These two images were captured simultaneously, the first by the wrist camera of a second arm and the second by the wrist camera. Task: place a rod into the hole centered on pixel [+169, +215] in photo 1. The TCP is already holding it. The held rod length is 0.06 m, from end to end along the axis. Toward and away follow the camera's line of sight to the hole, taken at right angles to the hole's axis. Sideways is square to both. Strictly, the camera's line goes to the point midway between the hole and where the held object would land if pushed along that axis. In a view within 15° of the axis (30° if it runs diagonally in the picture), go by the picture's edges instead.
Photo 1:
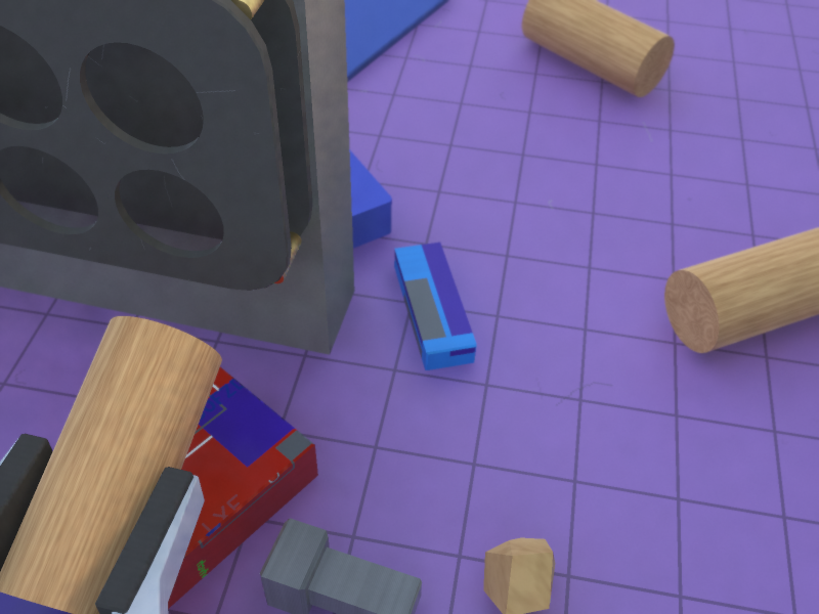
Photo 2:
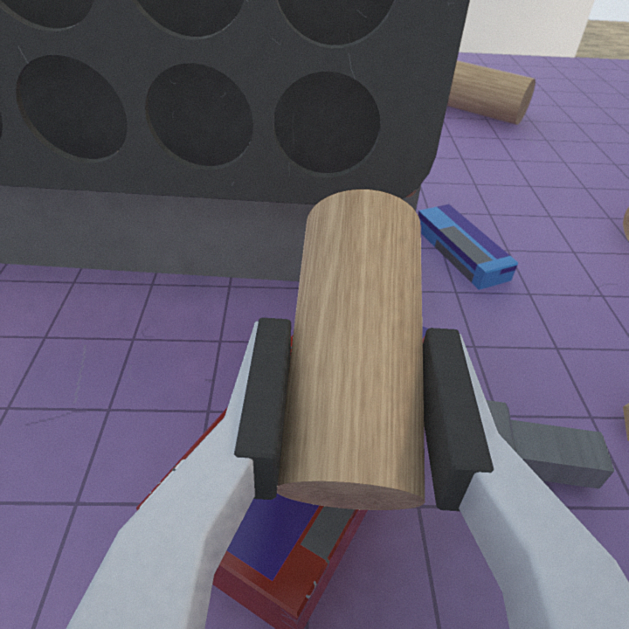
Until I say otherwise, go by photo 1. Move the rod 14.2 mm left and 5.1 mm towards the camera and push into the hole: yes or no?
No. Tilt the rod's tail end 7° left and 17° towards the camera, pivoting on its tip. Then make that move, and slide it straight in.
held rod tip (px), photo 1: (166, 342)
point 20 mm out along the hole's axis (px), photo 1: (132, 273)
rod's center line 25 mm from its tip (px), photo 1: (124, 445)
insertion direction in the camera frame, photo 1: [0.24, -0.72, 0.65]
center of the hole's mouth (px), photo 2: (326, 128)
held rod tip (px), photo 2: (362, 229)
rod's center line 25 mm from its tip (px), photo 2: (357, 324)
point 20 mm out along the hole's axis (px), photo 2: (324, 163)
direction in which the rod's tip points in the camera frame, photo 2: [0.09, -0.87, 0.48]
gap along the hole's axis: 28.5 mm
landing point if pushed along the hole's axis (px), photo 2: (359, 171)
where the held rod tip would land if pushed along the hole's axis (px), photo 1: (214, 256)
